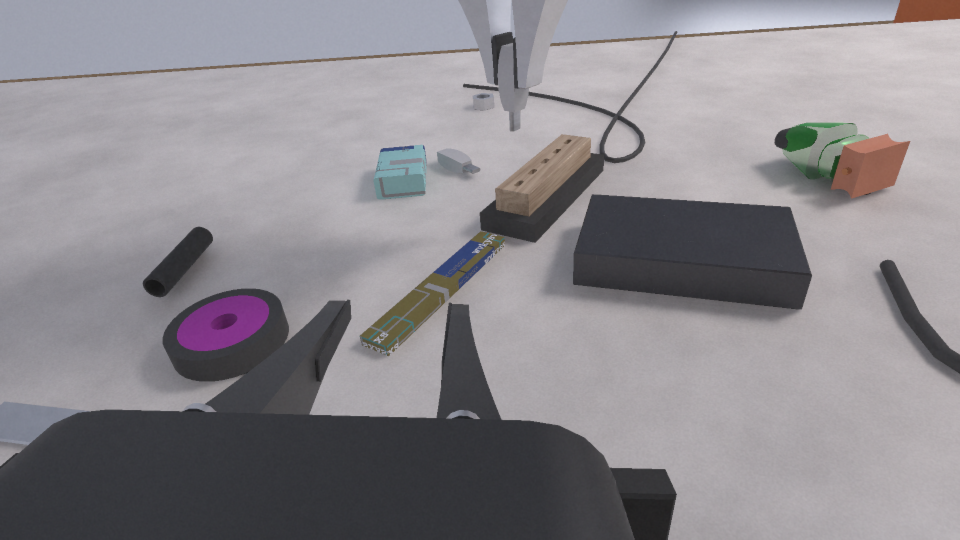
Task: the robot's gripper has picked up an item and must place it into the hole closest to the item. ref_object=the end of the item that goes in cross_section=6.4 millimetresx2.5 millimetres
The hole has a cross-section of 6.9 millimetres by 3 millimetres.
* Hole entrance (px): (519, 183)
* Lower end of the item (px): (515, 129)
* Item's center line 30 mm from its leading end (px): (513, 60)
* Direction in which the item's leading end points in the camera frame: [0.06, 0.85, 0.52]
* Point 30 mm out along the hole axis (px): (516, 122)
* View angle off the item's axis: 72°
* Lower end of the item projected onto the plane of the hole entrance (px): (517, 184)
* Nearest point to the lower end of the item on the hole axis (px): (516, 128)
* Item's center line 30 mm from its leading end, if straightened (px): (512, 60)
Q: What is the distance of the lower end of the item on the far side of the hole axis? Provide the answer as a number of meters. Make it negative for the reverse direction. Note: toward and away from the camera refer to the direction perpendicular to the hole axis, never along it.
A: -0.0016
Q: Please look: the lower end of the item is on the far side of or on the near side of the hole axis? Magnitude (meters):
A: Near side, 0.0016 m
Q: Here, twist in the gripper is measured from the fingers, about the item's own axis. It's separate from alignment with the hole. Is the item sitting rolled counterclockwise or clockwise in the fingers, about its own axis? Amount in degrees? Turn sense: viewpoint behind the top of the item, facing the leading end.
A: Unclear from this view: probably between 26° clockwise and 8° counterclockwise. I'd look again from closer, or from another side.
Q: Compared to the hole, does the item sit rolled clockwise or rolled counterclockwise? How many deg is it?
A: Unclear from this view: probably between 24° clockwise and 9° counterclockwise. I'd look again from closer, or from another side.
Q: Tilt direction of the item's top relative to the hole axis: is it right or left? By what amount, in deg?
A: Right, 1°
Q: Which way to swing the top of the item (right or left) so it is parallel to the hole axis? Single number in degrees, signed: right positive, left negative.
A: -1
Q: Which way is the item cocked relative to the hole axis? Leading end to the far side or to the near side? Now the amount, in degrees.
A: Near side, 2°
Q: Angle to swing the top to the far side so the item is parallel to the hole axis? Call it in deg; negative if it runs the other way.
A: -2
